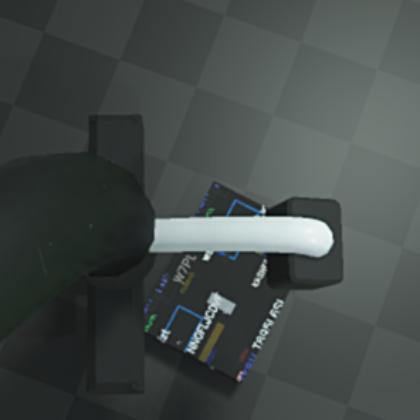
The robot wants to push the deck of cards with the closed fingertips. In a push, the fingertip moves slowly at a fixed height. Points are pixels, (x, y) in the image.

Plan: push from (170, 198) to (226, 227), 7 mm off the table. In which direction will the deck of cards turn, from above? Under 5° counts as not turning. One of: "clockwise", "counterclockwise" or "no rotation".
clockwise
